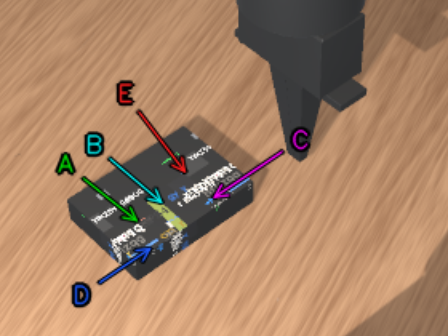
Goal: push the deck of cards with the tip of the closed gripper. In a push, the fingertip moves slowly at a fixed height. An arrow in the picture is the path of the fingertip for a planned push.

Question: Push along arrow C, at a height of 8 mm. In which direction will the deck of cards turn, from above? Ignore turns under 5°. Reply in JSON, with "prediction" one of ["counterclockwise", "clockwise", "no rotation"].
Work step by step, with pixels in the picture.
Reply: The push goes from (282, 151) to (214, 197).
In the picture, it goes mostly left.
The center of mass is at (161, 200).
The push's line passes below the center of mass.
Pushing left, below the center of mass, turns it clockwise.
Answer: {"prediction": "clockwise"}
